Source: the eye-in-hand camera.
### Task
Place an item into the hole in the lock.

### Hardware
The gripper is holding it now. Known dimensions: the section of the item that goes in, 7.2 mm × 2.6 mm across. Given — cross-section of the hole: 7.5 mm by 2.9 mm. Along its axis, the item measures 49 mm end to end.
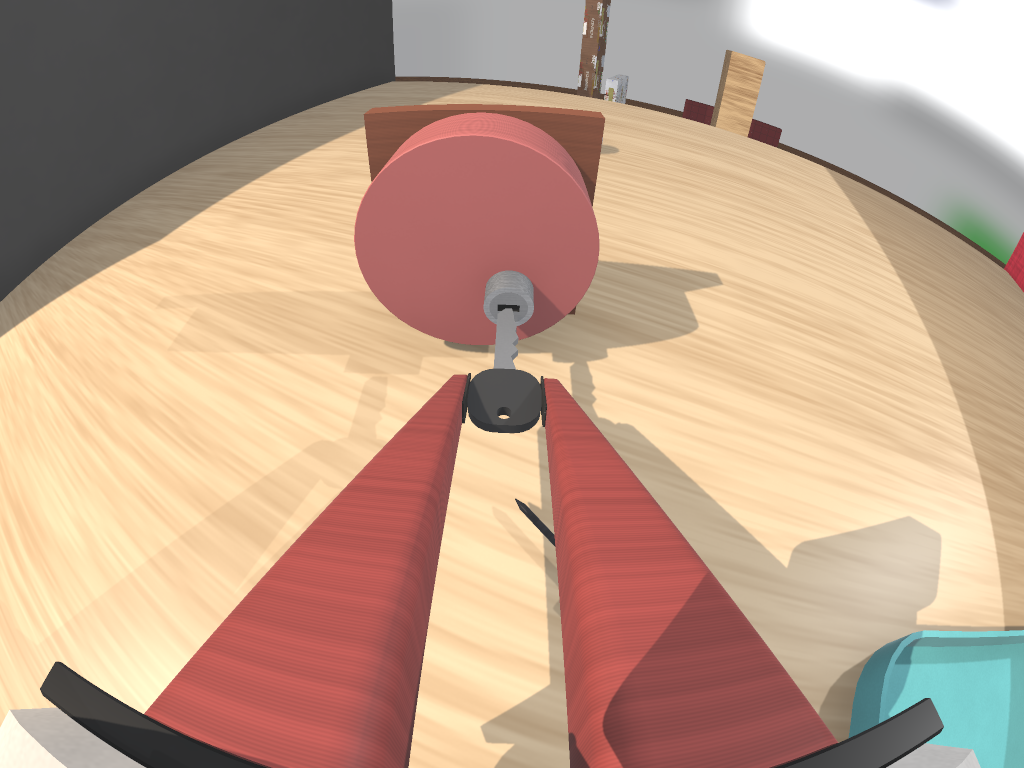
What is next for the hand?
It's lined up and straight, so push it straight in.
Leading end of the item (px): (508, 311)
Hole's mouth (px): (508, 308)
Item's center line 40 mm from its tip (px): (504, 403)
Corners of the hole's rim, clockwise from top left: (497, 304), (519, 305), (519, 311), (497, 310)
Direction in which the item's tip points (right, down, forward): [0.03, -0.73, 0.68]
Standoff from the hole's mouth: 1.7 mm
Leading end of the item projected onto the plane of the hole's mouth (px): (508, 308)
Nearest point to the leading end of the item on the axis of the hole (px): (508, 311)
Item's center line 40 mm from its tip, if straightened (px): (504, 403)
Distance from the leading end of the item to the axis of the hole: 0.1 mm
